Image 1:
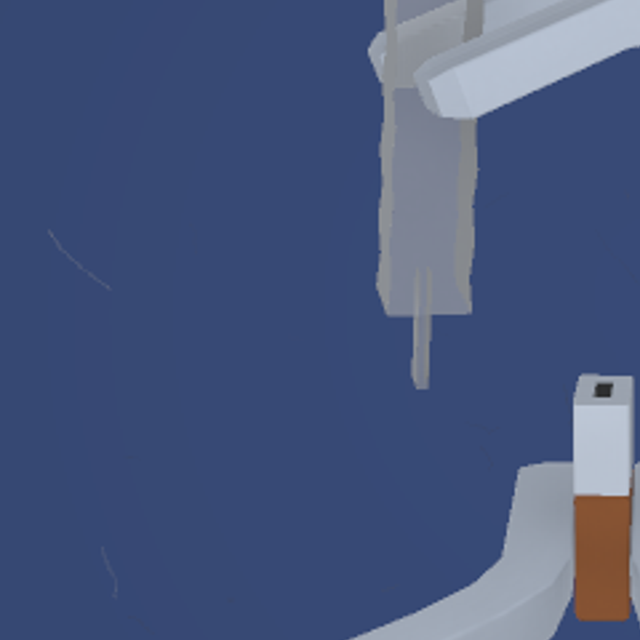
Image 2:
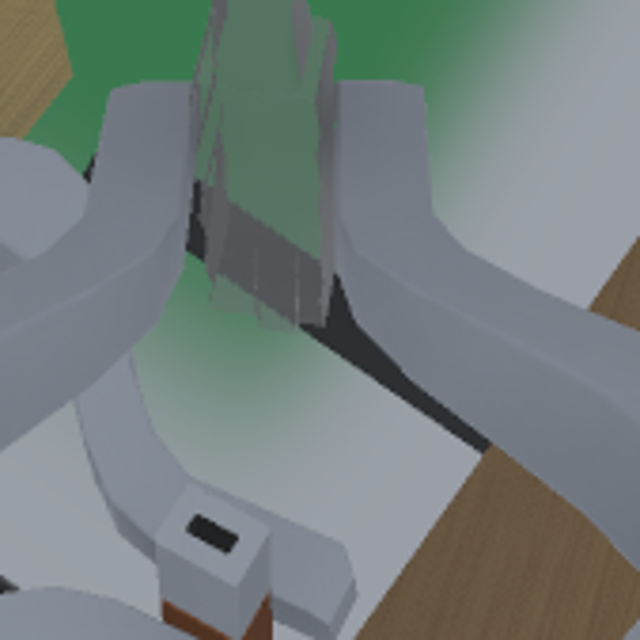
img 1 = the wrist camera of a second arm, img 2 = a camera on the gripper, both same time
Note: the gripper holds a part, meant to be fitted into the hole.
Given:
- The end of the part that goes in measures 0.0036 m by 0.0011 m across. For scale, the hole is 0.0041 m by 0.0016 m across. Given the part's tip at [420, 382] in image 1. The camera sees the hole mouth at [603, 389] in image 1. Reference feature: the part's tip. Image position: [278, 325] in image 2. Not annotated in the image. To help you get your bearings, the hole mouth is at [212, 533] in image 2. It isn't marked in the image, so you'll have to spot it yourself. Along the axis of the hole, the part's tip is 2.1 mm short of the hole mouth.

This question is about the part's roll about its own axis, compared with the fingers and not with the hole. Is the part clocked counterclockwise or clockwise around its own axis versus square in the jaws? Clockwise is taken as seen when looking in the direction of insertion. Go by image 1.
clockwise
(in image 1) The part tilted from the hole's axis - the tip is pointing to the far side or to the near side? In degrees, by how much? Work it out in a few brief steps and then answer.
If it were straight, the part would be seen about 69° from end-on
It's seen about 69° from end-on
Its back end leans 69 - 69 = 0°
=> 0°
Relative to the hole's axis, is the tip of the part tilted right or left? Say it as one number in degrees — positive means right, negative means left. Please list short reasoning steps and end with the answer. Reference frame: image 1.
Tip at [420, 382]
30 mm back along its center line: [430, 82]
If it were straight, that would be at [408, 82]
The difference has a component of 21.4 px right
At about 10.76 px/mm, that's 21.4 / 10.76 = 2.0 mm
Its back end leans asin(2.0 / 30) = 4° that way, so its tip points left
=> -4
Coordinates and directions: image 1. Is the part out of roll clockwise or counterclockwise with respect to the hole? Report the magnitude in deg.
19° counterclockwise
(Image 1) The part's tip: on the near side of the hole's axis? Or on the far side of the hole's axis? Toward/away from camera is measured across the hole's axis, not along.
near side
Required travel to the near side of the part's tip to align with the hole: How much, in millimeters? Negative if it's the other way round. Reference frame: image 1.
-1.5
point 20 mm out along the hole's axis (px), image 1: [602, 198]
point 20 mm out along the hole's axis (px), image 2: [204, 403]
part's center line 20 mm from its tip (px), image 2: [271, 201]
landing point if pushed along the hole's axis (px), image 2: [278, 339]
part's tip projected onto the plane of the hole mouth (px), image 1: [420, 403]
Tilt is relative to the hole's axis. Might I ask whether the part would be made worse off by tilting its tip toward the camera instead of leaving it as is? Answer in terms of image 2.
No
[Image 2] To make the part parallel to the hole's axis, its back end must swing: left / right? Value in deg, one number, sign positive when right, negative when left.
+1
